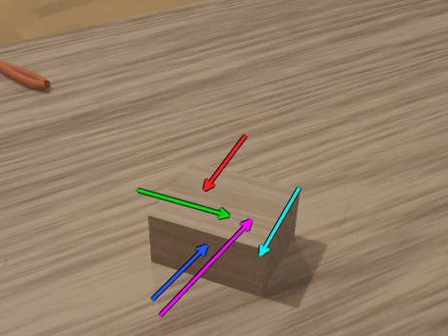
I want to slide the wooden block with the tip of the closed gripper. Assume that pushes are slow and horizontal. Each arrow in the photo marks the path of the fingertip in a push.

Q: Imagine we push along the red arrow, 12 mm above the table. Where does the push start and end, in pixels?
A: From (244, 136) to (205, 189)

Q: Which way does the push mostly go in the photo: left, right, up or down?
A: down

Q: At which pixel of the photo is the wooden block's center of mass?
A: (224, 226)

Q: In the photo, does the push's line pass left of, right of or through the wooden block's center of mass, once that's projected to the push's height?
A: Left of it

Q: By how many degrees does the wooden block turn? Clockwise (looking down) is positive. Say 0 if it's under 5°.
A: -27
